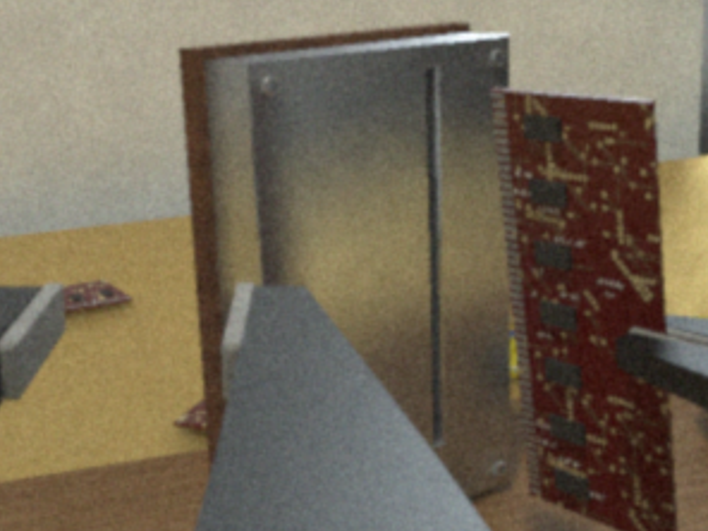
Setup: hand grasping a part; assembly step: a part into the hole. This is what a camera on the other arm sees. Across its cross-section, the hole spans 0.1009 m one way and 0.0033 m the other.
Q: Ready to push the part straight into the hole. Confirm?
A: Not yet. Turn the part 6.9° clockwise, as seen from its rear end. Move the part 5 mm toward the top of the picture and 15 mm to the far side. Then guide it straight in.
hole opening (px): [436, 263]
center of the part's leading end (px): [513, 302]
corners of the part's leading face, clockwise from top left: [491, 101], [496, 99], [532, 482], [528, 485]
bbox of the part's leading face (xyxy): [491, 99, 532, 485]
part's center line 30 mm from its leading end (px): [615, 328]
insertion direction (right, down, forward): [-0.61, -0.19, 0.77]
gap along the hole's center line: 43 mm
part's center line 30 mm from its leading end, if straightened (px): [615, 328]
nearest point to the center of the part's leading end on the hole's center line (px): [558, 292]
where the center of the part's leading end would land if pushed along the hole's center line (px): [391, 271]
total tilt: 0.0°
